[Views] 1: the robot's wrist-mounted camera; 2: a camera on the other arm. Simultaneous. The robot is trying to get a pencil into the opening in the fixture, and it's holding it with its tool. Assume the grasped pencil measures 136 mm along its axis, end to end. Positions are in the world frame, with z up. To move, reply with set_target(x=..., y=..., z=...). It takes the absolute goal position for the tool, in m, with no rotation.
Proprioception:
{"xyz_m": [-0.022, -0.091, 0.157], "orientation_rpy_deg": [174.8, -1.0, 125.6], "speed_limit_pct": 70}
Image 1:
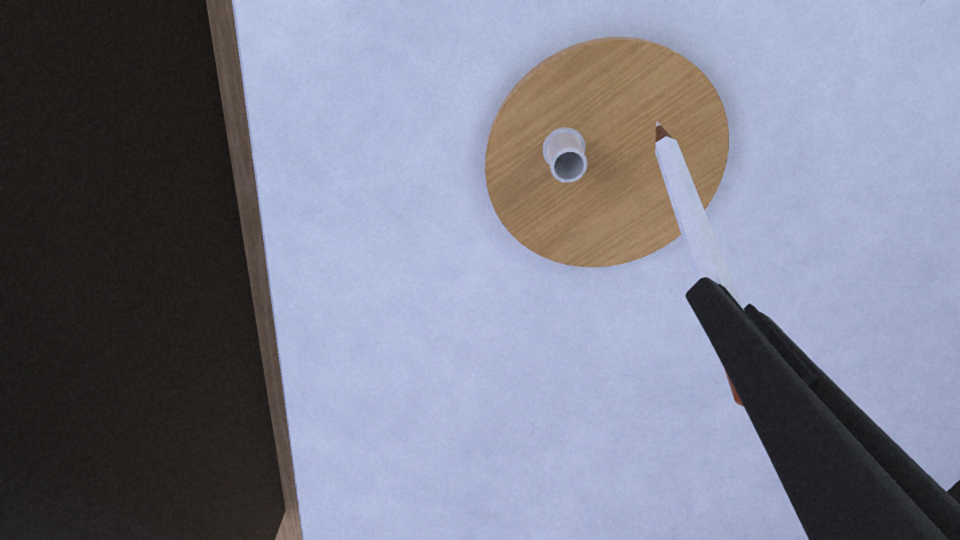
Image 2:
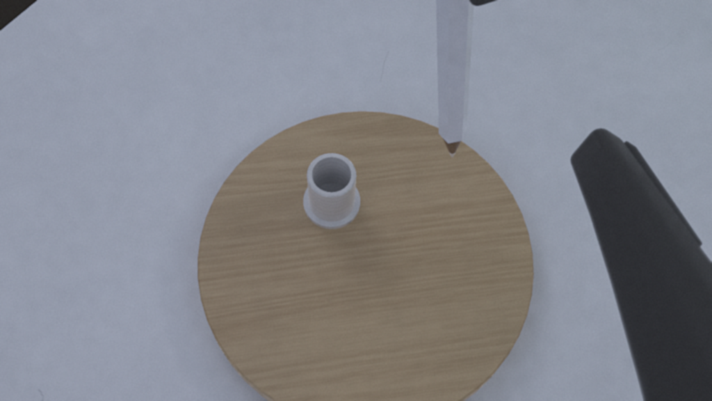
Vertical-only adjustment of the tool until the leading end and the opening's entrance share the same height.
set_target(x=-0.022, y=-0.091, z=0.147)

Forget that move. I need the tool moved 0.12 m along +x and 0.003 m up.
set_target(x=0.098, y=-0.091, z=0.160)
